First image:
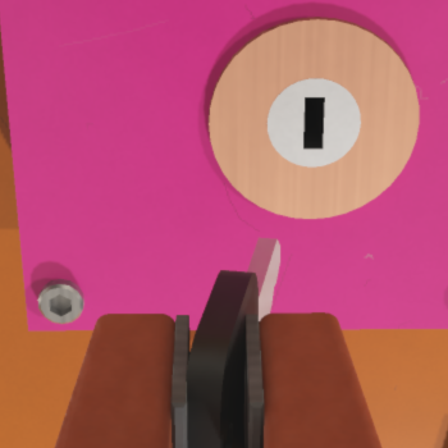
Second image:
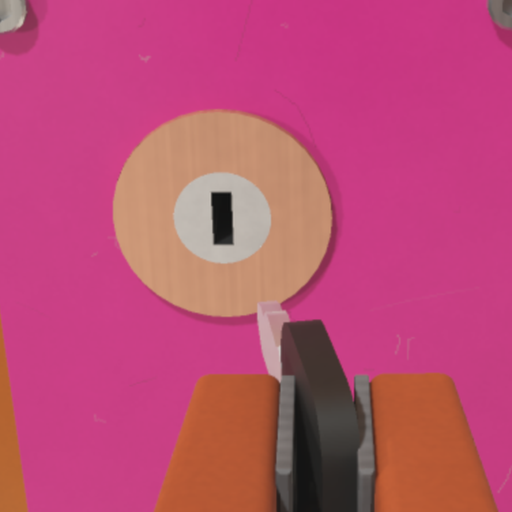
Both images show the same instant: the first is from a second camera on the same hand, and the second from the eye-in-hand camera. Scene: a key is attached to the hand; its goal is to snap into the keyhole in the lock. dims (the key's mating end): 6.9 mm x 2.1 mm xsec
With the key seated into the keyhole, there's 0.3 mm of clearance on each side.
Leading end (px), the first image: [271, 253]
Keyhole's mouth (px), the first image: [313, 123]
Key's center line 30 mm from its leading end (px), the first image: [225, 398]
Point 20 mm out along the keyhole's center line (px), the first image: [325, 179]
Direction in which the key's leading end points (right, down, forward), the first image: [0.19, -0.48, 0.85]
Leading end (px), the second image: [266, 310]
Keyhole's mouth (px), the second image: [222, 218]
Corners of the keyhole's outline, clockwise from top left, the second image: [210, 191], [231, 191], [233, 245], [213, 245]
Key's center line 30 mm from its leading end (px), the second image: [316, 456]
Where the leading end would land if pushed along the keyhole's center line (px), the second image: [276, 195]
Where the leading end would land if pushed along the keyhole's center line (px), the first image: [261, 145]

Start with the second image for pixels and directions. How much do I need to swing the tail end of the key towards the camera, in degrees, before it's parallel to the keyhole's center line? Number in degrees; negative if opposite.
-2

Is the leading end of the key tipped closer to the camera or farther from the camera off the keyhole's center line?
Farther

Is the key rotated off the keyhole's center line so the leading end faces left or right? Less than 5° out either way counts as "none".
Left

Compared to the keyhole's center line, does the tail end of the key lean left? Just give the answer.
No

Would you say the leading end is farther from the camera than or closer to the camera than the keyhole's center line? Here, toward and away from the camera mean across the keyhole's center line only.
Closer

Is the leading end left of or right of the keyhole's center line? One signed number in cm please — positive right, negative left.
0.7
